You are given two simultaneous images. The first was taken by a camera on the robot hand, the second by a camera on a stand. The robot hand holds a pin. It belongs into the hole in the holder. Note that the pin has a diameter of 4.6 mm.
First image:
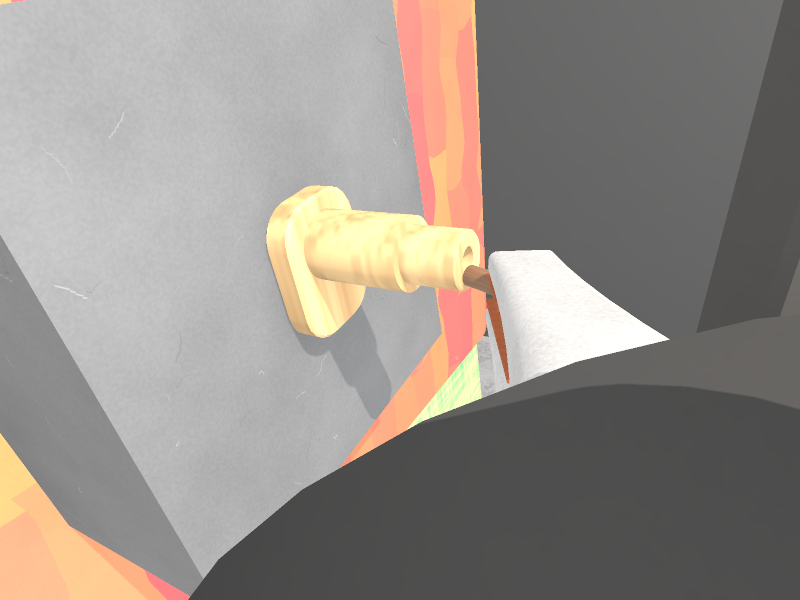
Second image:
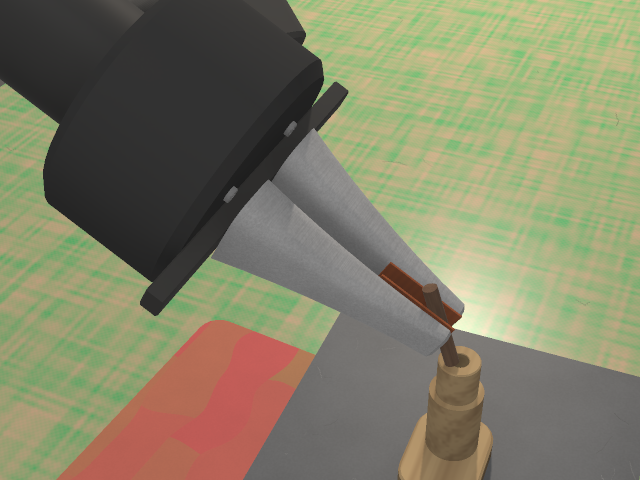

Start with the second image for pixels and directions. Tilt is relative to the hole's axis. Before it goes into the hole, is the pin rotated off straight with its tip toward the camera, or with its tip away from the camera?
It's rotated with its tip toward the camera.
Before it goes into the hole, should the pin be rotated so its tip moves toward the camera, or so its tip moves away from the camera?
It should be rotated so its tip moves away from the camera.
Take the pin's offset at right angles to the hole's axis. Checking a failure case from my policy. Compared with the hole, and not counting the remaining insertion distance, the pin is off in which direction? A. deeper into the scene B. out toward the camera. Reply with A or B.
B
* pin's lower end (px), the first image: (469, 275)
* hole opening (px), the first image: (468, 260)
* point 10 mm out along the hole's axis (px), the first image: (513, 265)
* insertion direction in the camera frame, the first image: [-0.86, -0.14, 0.48]
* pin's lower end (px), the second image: (451, 361)
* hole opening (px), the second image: (459, 360)
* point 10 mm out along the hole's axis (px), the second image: (462, 336)
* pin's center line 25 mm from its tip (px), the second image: (432, 296)
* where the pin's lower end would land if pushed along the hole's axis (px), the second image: (451, 363)
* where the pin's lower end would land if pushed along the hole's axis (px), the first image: (466, 274)
